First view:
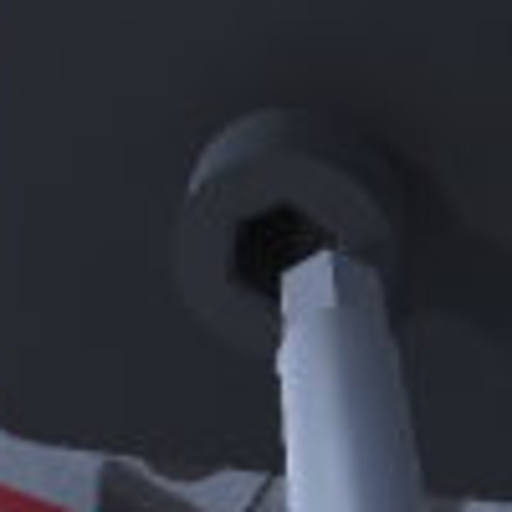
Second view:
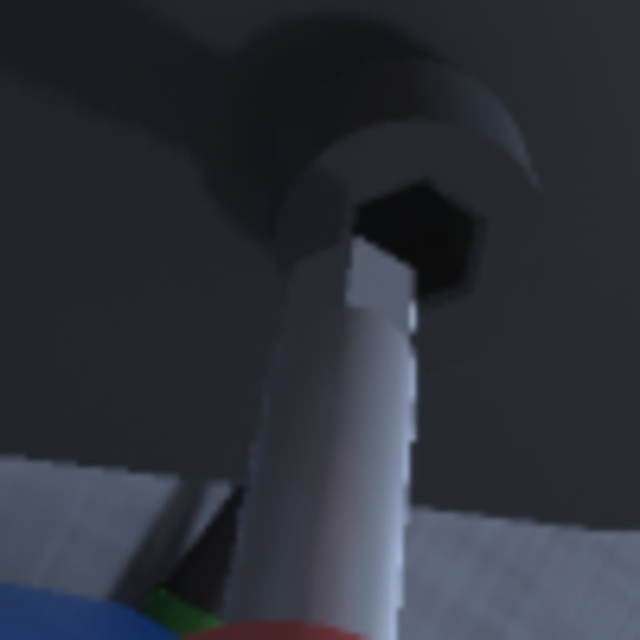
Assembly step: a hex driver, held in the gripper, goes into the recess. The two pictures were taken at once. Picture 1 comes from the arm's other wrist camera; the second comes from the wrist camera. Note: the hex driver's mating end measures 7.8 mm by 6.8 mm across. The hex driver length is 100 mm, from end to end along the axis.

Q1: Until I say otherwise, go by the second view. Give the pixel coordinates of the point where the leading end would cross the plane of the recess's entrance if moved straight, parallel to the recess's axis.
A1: (344, 248)
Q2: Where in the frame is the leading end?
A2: (353, 295)
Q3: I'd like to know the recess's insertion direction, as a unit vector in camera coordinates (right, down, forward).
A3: [0.00, -0.41, 0.91]
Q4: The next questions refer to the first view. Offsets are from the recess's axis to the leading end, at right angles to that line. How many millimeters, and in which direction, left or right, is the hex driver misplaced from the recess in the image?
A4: 3.8 mm, right
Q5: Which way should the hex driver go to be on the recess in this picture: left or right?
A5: left
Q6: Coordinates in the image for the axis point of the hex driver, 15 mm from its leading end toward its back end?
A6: (343, 393)
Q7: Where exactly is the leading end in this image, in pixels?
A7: (330, 295)
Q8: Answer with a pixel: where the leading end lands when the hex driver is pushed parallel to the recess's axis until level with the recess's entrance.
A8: (337, 259)
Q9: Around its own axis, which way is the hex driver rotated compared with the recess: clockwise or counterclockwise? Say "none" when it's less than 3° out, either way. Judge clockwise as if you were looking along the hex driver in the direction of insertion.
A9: Counterclockwise
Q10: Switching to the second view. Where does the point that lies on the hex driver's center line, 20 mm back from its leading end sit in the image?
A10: (331, 456)
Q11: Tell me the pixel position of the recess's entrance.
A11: (411, 248)
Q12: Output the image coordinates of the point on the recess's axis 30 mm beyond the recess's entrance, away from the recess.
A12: (470, 499)
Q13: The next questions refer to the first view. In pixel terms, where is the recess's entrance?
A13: (283, 258)
